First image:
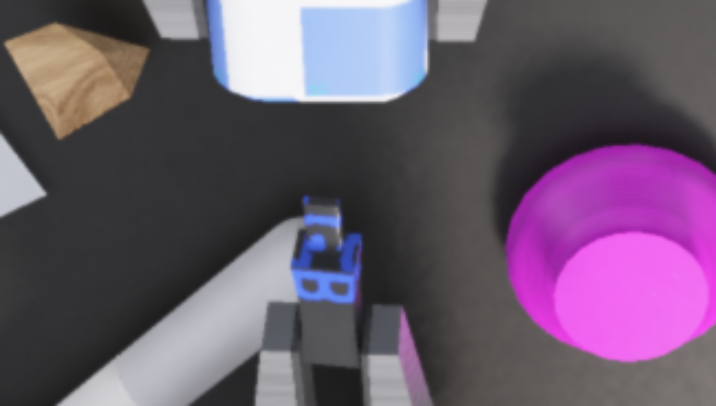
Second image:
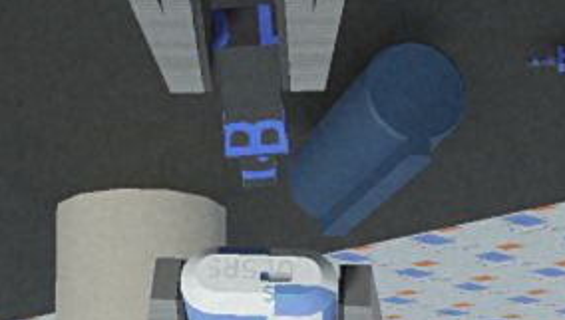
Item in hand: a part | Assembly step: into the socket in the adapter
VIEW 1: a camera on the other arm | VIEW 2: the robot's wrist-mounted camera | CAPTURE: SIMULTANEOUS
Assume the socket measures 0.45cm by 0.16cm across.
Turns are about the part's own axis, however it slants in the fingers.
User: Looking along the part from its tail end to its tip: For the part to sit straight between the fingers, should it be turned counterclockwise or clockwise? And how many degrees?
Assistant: clockwise, 4.6°
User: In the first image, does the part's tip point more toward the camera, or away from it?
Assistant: toward
